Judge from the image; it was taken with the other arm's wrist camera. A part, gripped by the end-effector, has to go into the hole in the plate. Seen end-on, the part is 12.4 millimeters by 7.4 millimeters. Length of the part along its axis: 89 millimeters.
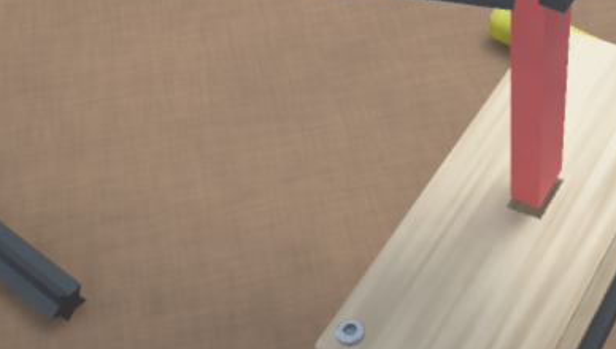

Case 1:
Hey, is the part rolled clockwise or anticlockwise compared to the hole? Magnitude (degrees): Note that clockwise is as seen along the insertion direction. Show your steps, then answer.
Across its lower end, its midline runs from (522, 176) to (550, 188)
Matched to the hole, that would run from (522, 177) to (550, 188)
So it's rolled about 2° clockwise
Answer: clockwise, 2 deg

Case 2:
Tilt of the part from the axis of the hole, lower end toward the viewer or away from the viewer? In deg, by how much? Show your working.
Lower end at (536, 182)
50 mm back along its center line: (540, 45)
If it were straight, that would be at (542, 21)
The difference has a component of 22.2 px toward the viewer
At about 3.18 px/mm, that's 22.2 / 3.18 = 7.0 mm
Its back end leans asin(7.0 / 50) = 8° that way, so its lower end points away from the viewer
Answer: away, 8 deg

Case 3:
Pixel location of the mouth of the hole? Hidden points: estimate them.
(535, 192)

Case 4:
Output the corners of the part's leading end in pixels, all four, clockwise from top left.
(533, 157), (562, 169), (538, 208), (510, 196)

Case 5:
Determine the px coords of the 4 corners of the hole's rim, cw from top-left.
(530, 168), (563, 179), (540, 218), (506, 206)

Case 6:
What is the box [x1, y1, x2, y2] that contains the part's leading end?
[510, 157, 562, 208]

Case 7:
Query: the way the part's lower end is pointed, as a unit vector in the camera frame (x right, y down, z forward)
[0.01, 0.64, 0.77]

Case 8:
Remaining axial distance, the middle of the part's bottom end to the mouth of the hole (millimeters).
3.2 mm

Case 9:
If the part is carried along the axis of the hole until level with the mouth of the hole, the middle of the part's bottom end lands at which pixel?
(536, 191)
